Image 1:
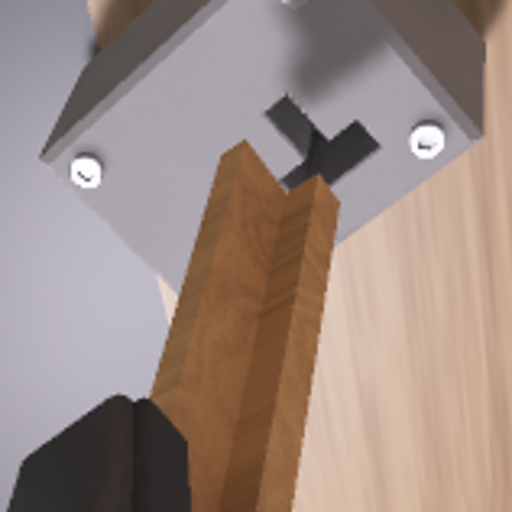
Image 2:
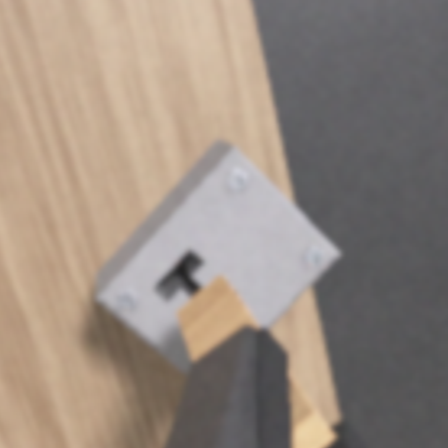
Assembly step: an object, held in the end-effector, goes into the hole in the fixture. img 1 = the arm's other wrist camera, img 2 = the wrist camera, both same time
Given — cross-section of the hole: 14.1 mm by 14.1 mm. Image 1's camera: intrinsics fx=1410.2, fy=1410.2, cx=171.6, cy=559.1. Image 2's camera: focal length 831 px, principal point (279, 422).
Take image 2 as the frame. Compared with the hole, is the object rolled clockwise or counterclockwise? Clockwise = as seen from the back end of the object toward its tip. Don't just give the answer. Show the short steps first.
Across its tip, its midline runs from (195, 333) to (239, 295)
Matched to the hole, that would run from (197, 335) to (237, 292)
So it's rolled about 6° clockwise
Answer: clockwise
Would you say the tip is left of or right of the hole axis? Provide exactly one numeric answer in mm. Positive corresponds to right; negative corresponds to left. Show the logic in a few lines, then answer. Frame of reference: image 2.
Tip at (217, 314), hole at (191, 288)
Gap along the axis ≈ 18.7 mm
Pushed straight in, it lands at (207, 296)
Its miss has a component of 15.9 px right
Scale that way ≈ 3.91 px/mm
Offset = 15.9 / 3.91 = 4.1 mm
Answer: 4.1
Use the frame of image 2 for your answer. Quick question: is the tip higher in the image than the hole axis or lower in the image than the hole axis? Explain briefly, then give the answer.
Tip at (217, 314), hole at (191, 288)
Gap along the axis ≈ 18.7 mm
Pushed straight in, it lands at (207, 296)
Its miss has a component of 8.5 px down in the image
Scale that way ≈ 3.86 px/mm
Offset = 8.5 / 3.86 = 2.2 mm
Answer: lower
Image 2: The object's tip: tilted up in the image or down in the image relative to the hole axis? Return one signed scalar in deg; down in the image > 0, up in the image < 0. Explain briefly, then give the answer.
Tip at (217, 314)
10 mm back along its center line: (223, 325)
If it were straight, that would be at (223, 325)
The difference has a component of 0.0 px down in the image
At about 4.31 px/mm, that's 0.0 / 4.31 = 0.0 mm
Its back end leans asin(0.0 / 10) = 0° that way
Answer: 0
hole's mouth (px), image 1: (308, 141)
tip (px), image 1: (265, 188)
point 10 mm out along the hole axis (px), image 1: (301, 175)
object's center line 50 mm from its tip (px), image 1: (209, 421)
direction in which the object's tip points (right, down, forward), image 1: [0.16, -0.67, 0.72]
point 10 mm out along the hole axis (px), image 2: (195, 297)
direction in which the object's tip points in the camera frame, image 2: [-0.20, -0.37, 0.91]
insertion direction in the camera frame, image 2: [-0.20, -0.37, 0.91]
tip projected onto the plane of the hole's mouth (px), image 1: (280, 124)
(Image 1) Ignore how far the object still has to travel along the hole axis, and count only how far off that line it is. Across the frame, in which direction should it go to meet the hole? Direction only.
right
